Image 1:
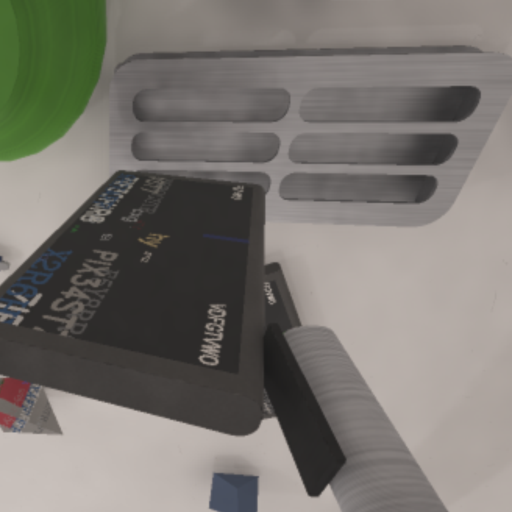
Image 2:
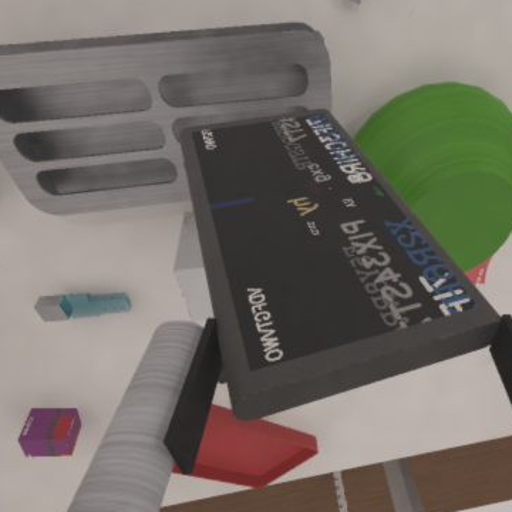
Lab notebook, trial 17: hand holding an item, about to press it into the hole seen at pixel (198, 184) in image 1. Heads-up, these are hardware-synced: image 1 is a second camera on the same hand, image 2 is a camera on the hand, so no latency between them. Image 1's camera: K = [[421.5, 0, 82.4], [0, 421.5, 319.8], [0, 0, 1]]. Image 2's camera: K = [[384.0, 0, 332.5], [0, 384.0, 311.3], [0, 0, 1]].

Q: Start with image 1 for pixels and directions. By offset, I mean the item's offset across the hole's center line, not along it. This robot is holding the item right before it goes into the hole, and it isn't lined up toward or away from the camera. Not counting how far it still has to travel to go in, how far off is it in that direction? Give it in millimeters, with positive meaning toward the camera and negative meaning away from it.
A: +10 mm
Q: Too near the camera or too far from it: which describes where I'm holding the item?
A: Too near the camera.
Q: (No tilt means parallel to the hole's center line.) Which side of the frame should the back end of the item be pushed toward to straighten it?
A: Right
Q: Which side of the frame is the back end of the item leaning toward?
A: Left
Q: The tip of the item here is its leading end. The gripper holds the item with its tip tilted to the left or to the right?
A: The tip is tilted to the right.
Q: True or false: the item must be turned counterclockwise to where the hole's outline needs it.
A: True
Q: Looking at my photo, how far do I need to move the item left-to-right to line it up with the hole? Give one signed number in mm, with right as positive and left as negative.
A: +6 mm
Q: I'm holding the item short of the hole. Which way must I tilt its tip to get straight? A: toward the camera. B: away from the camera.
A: A
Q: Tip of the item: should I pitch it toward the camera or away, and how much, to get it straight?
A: Toward, 5.7°
